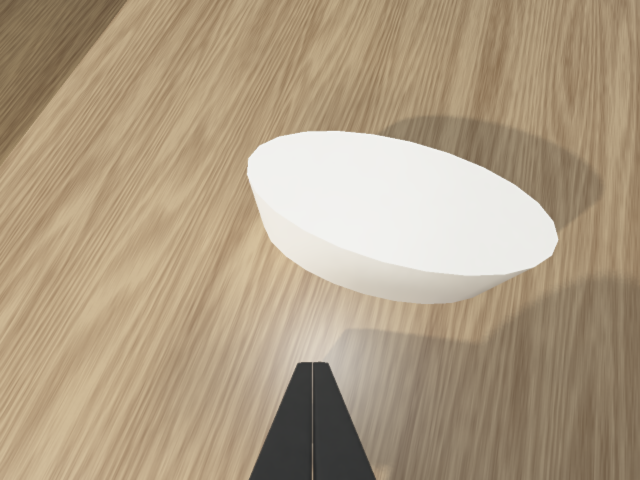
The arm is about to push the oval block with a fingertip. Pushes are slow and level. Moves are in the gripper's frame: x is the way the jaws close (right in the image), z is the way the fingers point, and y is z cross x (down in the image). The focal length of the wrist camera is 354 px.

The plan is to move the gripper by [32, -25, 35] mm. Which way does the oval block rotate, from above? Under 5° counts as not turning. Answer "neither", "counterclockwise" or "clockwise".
counterclockwise
